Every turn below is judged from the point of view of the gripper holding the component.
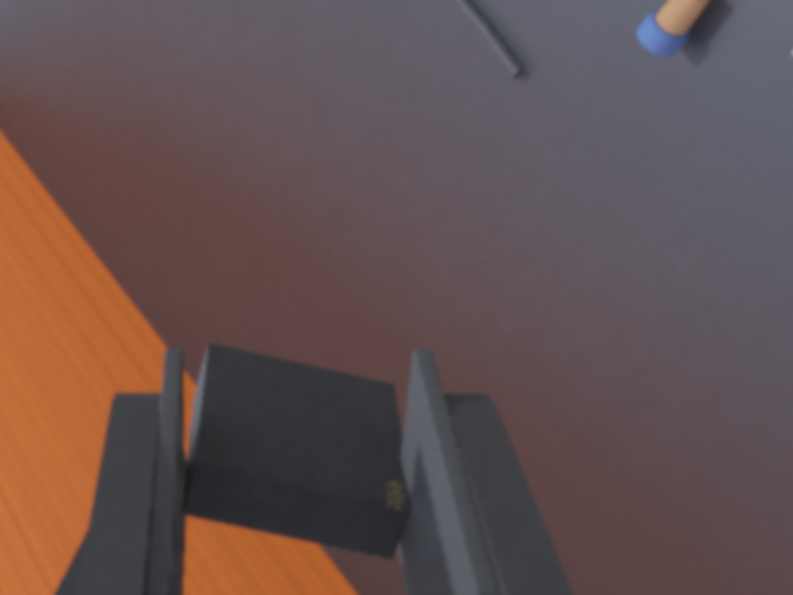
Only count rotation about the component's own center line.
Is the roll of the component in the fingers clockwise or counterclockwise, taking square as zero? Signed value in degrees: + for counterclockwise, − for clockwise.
-13
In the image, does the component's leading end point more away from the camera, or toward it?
away
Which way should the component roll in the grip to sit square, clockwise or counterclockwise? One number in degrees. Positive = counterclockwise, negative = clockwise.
13
